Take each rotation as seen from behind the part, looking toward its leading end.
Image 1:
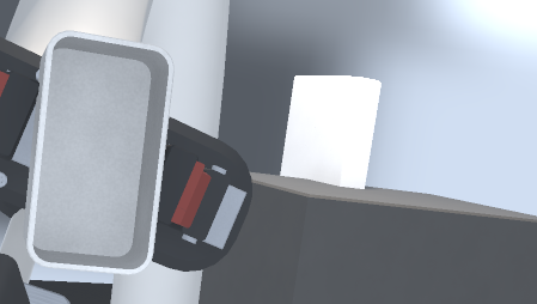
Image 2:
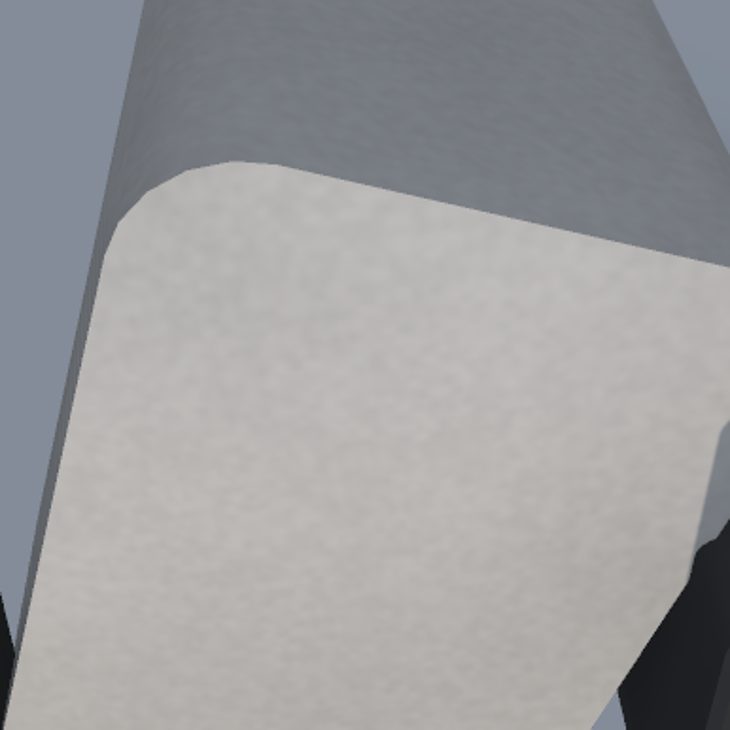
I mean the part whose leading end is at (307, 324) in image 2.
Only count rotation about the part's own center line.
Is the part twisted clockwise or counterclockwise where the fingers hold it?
Clockwise
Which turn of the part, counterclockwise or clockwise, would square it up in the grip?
Counterclockwise
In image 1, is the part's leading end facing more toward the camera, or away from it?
Toward
